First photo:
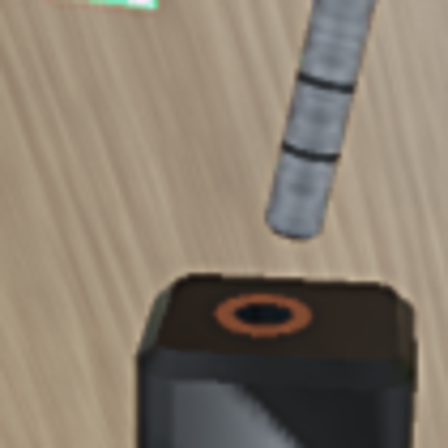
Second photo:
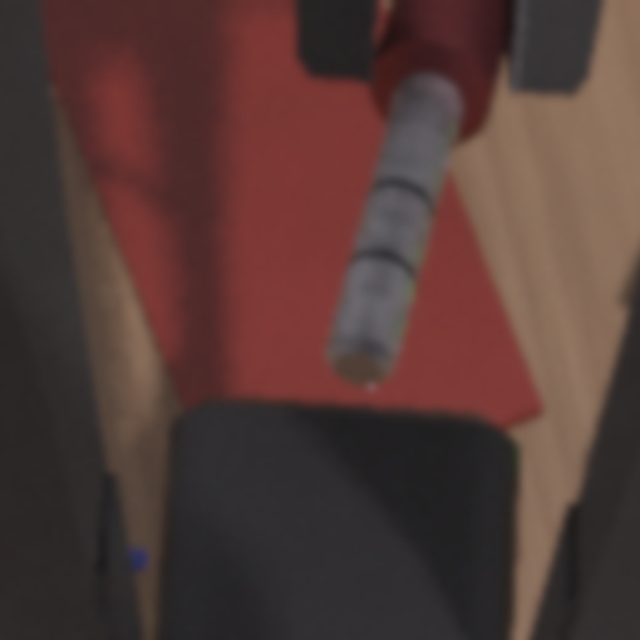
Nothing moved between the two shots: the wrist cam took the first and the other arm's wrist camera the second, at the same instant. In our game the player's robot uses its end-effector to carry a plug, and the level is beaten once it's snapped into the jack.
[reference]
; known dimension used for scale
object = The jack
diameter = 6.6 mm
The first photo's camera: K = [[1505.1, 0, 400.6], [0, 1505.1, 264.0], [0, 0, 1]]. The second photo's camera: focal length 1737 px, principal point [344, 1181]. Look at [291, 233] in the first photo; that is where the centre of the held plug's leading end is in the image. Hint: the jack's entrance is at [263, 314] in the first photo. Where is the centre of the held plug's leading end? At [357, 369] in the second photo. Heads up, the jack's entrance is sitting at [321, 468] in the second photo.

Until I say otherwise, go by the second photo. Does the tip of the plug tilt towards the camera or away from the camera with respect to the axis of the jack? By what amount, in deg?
4 deg towards
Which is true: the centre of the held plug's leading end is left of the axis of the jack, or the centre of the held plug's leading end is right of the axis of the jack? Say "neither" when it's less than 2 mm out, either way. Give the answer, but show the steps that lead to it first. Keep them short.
Tip at [357, 369], jack at [321, 468]
Gap along the axis ≈ 9.6 mm
Pushed straight in, it lands at [352, 469]
Its miss has a component of 30.4 px right
Scale that way ≈ 11.4 px/mm
Offset = 30.4 / 11.4 = 2.7 mm
So: Right
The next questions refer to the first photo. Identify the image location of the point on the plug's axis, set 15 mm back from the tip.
[322, 97]
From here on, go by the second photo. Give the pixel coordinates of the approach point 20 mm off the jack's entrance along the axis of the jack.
[333, 262]
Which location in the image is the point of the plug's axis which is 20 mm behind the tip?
[406, 184]
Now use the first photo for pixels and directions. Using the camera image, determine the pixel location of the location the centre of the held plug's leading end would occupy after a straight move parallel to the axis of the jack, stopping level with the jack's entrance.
[288, 316]
